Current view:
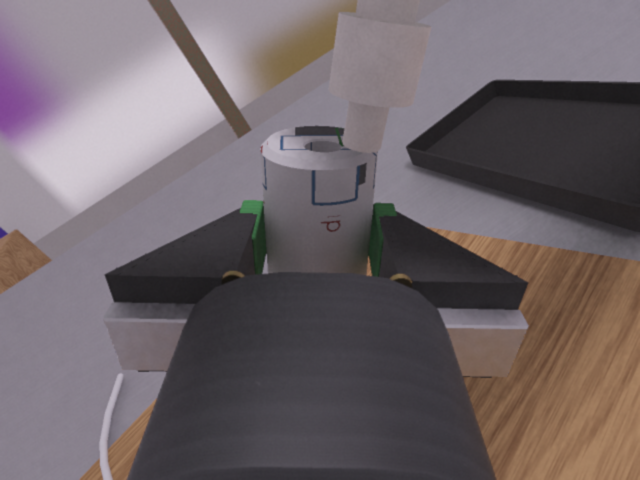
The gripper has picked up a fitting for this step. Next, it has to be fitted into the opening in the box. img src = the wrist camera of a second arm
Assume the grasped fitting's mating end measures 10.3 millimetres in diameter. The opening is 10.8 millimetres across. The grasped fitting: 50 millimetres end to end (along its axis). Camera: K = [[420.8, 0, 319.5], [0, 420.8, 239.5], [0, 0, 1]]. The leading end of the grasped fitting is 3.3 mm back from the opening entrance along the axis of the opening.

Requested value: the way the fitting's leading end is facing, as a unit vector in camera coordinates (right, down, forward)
[-0.13, 0.84, 0.52]

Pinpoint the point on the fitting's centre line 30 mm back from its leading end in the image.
(384, 19)

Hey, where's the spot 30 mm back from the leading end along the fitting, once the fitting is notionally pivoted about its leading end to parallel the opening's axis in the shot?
(370, 18)

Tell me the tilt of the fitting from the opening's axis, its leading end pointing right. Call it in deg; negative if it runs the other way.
-6

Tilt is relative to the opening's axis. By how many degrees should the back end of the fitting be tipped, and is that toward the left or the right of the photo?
6°, toward the left.

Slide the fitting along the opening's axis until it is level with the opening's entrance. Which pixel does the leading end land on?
(360, 157)

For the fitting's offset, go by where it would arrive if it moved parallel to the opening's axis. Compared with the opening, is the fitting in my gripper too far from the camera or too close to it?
It's too close to the camera.

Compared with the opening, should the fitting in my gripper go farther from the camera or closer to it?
It should go farther from the camera.

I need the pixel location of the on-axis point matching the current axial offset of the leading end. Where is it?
(323, 134)

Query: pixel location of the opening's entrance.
(323, 145)

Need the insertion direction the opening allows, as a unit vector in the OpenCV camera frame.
[-0.02, 0.85, 0.53]

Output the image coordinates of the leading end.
(361, 145)
